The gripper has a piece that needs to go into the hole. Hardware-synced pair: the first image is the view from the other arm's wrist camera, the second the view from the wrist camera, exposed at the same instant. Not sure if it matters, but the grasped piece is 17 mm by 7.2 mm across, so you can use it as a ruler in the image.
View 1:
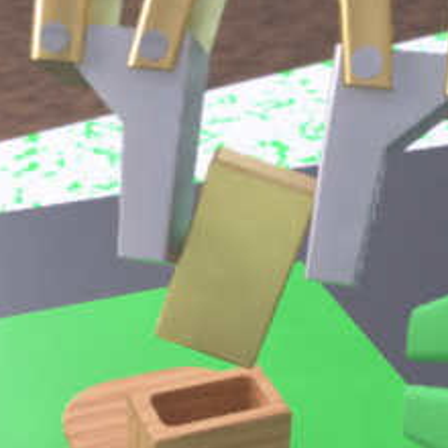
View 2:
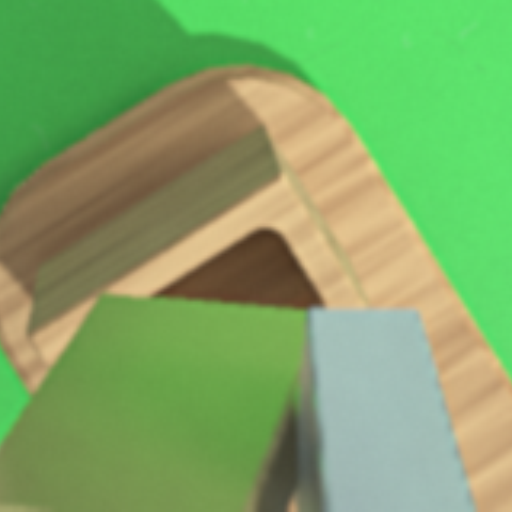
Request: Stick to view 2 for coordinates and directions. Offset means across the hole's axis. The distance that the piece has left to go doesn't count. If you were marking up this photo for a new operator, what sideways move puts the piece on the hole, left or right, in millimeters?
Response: Left, 0.6 mm
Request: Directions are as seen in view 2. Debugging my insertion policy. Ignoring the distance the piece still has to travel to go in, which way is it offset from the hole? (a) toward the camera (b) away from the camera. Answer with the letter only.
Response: a
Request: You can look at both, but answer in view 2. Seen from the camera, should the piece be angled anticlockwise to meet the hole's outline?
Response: Yes
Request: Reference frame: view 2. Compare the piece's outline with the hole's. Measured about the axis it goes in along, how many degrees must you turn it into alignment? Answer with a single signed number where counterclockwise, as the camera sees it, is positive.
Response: +32 degrees
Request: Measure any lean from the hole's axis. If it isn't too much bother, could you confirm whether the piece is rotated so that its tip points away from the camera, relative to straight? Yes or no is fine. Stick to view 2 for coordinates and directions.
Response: No
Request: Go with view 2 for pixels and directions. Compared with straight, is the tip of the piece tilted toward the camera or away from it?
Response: The tip is tilted 6° toward the camera.
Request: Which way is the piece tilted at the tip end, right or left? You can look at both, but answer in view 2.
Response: Right
